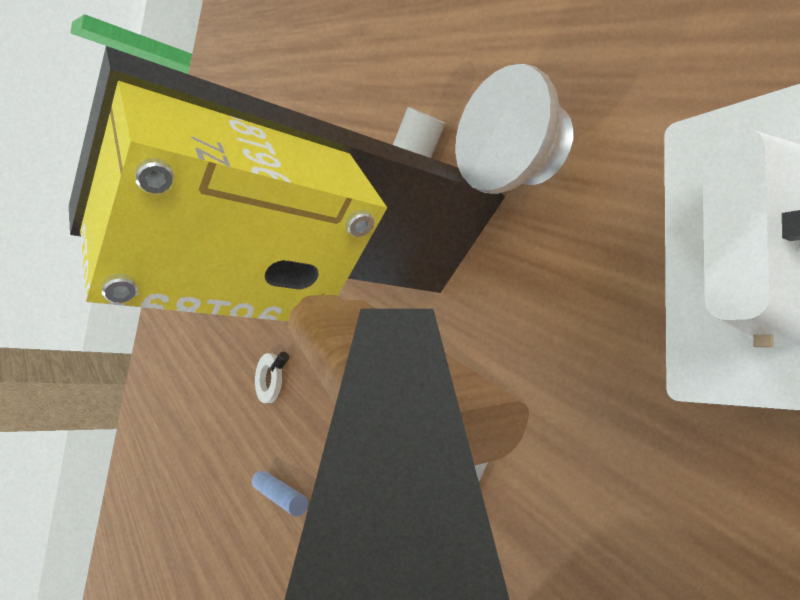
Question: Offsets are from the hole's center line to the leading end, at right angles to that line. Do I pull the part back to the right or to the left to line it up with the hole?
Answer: left
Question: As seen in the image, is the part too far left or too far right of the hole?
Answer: Too far right
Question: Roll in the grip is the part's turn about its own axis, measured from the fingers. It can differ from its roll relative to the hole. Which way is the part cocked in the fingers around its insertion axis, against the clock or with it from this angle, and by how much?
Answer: With the clock, 23°
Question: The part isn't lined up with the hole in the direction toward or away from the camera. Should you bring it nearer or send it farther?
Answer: Nearer
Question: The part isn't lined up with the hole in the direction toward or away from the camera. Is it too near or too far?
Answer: Too far
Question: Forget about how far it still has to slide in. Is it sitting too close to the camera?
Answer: No
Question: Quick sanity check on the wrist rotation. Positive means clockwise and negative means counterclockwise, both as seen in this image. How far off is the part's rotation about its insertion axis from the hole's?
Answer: -10°
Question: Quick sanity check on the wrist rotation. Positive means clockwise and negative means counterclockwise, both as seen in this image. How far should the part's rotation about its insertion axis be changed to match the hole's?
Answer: 10°
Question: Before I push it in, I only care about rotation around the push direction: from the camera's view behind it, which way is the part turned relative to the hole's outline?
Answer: Counterclockwise
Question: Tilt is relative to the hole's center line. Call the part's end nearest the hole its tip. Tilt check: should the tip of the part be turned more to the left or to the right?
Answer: right
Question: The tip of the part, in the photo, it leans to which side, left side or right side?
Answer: left
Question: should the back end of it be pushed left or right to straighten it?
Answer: left
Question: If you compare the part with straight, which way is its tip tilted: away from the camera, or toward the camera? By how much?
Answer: Away from the camera, 15 degrees
